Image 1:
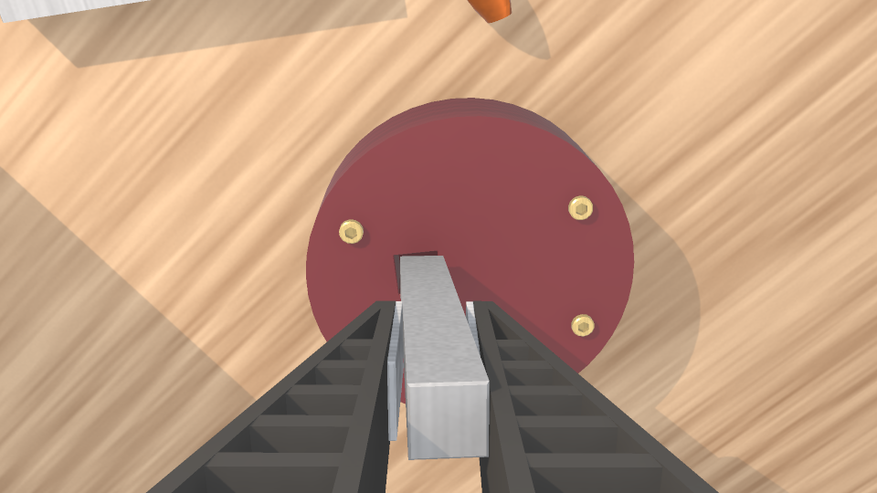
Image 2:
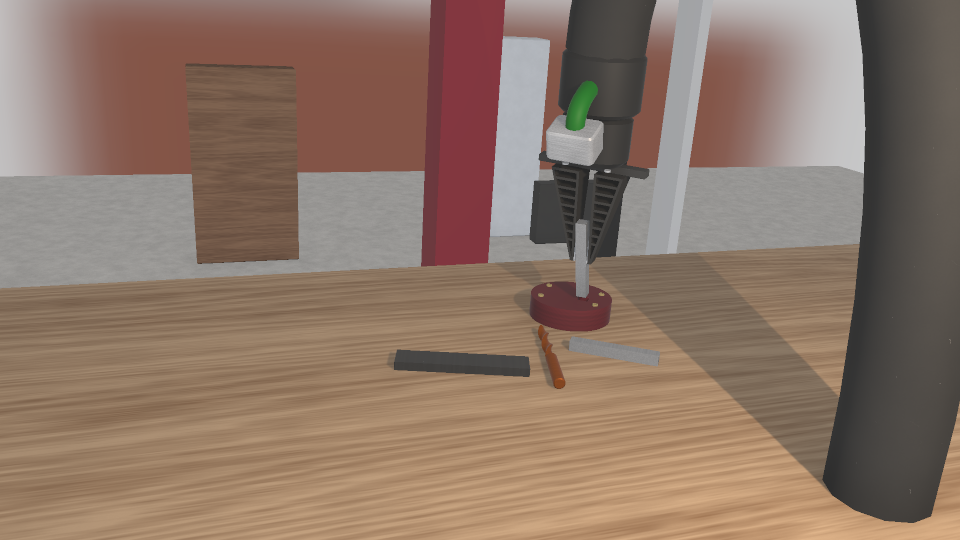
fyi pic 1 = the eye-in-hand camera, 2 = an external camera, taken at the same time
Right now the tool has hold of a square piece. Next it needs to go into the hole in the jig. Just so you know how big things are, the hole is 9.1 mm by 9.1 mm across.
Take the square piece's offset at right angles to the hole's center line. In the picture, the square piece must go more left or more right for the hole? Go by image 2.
More right

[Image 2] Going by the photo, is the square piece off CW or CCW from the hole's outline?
It's off 6° CW.

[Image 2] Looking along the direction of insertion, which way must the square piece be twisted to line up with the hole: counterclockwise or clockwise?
counterclockwise

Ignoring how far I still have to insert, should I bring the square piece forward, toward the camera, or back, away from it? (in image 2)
I should bring it back.

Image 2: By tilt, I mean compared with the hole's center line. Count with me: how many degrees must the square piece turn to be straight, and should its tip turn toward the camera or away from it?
11 degrees, toward the camera.

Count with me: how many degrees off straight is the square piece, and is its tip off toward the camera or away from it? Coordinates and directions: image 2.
11 degrees, away from the camera.
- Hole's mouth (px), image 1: [418, 273]
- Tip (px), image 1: [421, 276]
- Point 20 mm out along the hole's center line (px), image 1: [418, 319]
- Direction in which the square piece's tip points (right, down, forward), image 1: [-0.07, -0.18, 0.98]
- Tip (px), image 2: [582, 294]
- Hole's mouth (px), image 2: [583, 298]
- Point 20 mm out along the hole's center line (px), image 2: [585, 276]
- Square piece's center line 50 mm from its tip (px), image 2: [582, 242]
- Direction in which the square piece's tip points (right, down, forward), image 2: [0.06, 0.87, 0.49]
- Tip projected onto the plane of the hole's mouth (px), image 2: [582, 298]
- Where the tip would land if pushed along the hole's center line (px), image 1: [421, 268]

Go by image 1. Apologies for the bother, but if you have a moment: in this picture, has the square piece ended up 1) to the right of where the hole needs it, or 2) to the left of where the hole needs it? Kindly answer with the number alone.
1
